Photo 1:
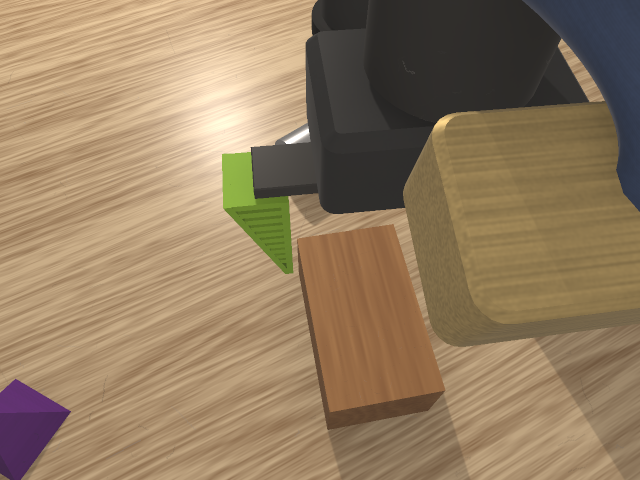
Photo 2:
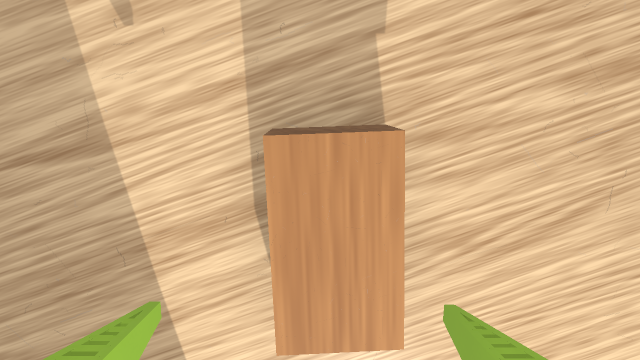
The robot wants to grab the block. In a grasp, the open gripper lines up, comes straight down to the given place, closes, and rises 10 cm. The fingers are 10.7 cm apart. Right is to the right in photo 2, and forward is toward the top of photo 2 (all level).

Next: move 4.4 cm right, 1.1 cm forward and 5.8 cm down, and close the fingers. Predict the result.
A finger hits the block on the way in.

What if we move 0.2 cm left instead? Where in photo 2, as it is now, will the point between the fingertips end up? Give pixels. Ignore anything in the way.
(299, 311)

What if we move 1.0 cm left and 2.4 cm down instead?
(280, 283)

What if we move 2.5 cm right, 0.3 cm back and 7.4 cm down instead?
(350, 248)

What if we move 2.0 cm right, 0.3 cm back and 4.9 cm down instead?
(345, 266)

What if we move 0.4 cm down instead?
(304, 305)

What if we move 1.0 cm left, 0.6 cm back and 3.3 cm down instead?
(283, 286)

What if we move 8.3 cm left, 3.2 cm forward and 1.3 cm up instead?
(50, 243)
